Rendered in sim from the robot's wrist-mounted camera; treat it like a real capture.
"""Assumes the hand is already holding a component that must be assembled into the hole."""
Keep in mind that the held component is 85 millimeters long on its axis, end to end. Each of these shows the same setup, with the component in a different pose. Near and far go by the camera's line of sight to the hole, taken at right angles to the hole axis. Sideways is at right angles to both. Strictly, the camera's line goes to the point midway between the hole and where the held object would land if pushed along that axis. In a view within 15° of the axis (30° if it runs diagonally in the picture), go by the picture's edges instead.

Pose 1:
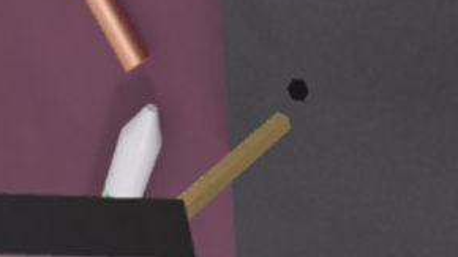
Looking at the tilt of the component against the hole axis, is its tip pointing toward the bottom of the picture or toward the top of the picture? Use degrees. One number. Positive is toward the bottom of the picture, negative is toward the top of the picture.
-3.5

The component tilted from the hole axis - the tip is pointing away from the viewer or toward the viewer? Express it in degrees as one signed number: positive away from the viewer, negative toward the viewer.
4.2

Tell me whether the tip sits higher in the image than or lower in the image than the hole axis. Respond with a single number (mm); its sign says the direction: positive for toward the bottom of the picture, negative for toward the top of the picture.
2.5

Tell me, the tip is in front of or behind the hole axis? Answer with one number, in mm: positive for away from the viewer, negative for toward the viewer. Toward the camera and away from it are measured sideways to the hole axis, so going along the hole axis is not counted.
-1.5

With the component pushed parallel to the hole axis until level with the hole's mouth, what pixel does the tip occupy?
[314, 98]

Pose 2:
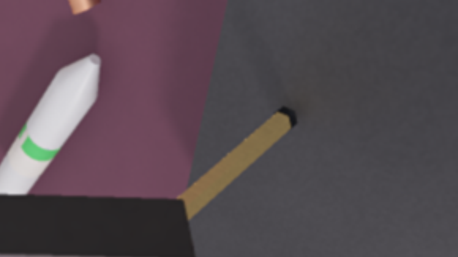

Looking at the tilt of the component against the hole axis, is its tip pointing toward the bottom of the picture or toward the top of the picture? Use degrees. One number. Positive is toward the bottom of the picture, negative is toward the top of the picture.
0.0

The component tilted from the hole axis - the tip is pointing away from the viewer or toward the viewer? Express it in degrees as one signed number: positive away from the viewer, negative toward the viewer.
0.0

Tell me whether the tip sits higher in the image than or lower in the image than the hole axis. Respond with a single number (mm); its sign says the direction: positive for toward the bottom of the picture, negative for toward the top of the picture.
0.0

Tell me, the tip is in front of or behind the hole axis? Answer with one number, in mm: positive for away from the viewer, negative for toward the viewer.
0.0

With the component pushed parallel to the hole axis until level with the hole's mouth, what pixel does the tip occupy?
[285, 118]

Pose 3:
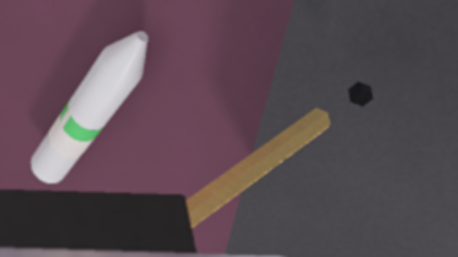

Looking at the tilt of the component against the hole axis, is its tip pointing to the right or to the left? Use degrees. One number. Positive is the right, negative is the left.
7.1

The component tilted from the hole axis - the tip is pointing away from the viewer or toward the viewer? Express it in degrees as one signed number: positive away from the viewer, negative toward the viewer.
-4.2

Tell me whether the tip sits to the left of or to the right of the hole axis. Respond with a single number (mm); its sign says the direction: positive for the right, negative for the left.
-1.6

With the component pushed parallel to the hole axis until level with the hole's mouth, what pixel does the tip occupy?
[349, 89]

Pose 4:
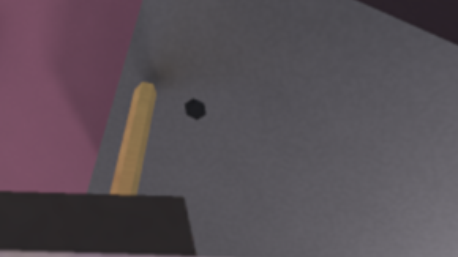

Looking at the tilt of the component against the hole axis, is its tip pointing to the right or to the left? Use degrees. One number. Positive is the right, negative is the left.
-13.6

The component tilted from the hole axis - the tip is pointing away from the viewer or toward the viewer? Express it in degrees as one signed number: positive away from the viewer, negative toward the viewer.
10.5

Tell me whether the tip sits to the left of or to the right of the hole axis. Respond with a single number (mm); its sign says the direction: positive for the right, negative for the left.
-8.1

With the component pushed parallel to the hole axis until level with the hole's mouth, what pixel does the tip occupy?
[150, 85]

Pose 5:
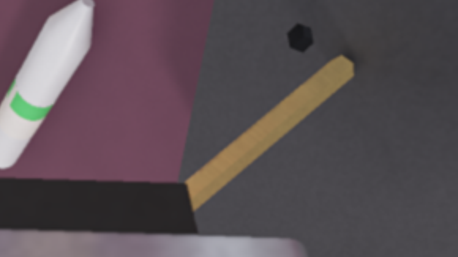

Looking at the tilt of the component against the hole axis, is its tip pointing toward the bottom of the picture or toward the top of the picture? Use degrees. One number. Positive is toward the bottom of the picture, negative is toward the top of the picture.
0.0

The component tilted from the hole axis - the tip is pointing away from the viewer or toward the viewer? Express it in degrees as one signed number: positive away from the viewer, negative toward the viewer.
-16.5

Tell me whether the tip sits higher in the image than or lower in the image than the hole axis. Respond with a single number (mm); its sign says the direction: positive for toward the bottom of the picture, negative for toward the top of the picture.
6.5

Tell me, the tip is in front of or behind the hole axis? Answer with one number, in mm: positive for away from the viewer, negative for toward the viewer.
-2.6

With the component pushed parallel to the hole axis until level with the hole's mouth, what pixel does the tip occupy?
[345, 65]

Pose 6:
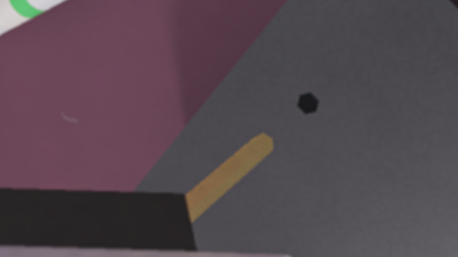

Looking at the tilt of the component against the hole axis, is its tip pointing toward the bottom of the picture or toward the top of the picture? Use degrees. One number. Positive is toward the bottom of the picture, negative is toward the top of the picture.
0.5

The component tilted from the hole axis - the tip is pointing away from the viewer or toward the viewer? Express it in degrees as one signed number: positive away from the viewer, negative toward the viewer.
5.1

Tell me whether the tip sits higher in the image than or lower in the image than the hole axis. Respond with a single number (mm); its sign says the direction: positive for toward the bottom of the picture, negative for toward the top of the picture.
0.1

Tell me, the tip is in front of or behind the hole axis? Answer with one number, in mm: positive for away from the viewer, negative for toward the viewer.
0.1

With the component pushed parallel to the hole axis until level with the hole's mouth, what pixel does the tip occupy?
[307, 104]

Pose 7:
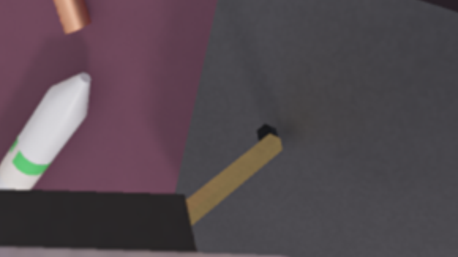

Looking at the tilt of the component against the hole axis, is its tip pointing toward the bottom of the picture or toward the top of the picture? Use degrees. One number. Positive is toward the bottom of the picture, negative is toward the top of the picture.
0.9

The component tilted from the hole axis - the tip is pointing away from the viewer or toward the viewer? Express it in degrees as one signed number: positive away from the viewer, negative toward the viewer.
1.9

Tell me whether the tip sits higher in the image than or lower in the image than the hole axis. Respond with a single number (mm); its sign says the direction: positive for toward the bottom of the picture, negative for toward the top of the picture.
1.6

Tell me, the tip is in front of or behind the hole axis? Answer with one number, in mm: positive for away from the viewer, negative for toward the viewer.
-1.3

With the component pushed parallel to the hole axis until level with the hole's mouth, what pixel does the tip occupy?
[279, 138]

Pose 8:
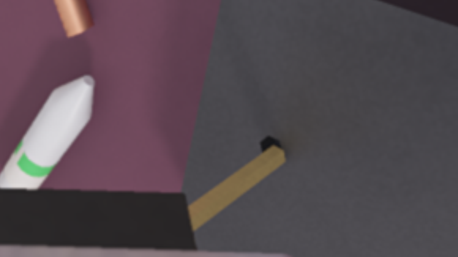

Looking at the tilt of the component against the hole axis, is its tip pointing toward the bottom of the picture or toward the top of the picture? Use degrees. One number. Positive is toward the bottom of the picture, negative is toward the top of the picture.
3.8

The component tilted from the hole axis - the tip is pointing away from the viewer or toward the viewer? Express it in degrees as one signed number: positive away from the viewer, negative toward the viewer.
4.8

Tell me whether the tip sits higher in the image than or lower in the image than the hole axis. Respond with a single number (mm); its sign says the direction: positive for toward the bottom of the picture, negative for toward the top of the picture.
1.5

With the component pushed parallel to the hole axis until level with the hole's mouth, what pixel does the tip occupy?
[277, 154]
